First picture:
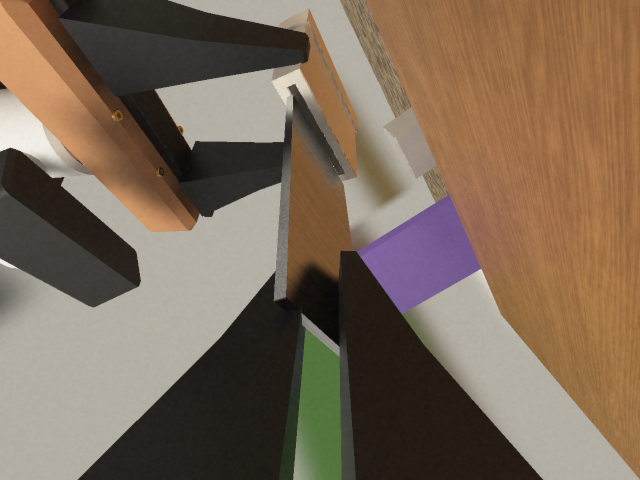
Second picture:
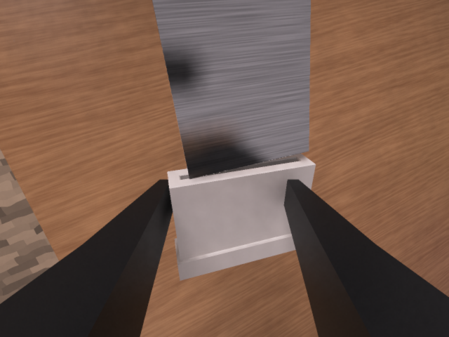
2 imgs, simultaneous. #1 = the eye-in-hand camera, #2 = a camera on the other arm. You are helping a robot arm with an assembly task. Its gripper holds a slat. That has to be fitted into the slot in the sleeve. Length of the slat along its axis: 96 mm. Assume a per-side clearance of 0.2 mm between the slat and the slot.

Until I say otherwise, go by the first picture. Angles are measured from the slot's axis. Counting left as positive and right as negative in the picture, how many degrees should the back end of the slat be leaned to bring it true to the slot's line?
4°

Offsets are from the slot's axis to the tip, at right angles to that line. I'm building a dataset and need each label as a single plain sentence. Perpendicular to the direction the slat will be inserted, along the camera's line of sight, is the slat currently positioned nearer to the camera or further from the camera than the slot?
It is positioned further from the camera.

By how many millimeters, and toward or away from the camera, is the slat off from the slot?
4 mm away from the camera.

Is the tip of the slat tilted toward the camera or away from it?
away

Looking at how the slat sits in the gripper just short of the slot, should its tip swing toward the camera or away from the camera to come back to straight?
Its tip should swing 7° toward the camera.

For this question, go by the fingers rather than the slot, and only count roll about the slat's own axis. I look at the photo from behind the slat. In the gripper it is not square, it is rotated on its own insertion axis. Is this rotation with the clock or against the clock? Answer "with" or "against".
against
